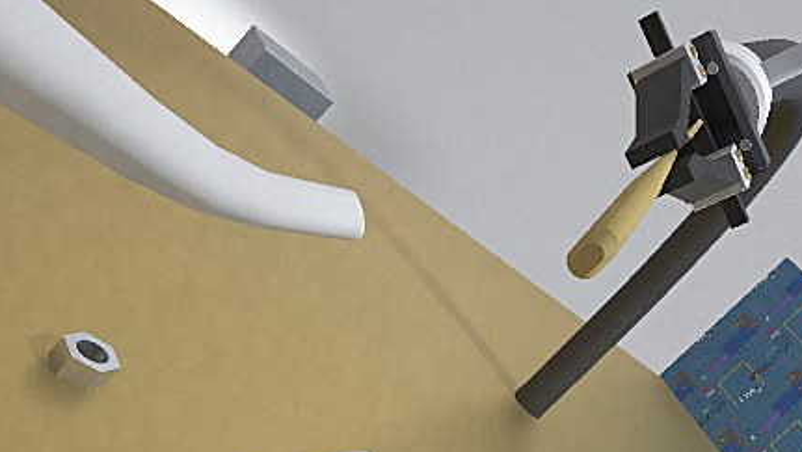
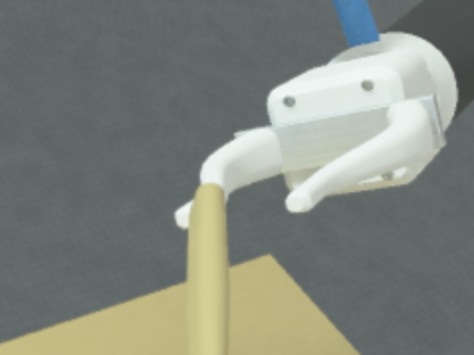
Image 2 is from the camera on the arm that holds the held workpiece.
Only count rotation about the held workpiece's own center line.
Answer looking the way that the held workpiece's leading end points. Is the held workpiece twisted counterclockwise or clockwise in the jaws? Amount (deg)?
clockwise, 19.4°
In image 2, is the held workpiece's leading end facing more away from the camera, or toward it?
away
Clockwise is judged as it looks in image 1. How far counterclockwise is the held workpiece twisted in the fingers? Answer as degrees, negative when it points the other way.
19.4
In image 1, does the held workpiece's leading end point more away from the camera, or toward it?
toward
